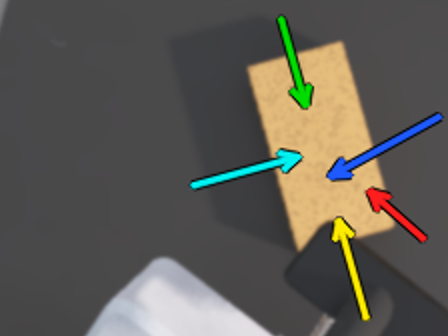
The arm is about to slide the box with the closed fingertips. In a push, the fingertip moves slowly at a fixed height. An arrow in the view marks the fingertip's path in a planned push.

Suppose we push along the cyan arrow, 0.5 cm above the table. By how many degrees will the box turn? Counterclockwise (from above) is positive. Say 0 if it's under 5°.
0
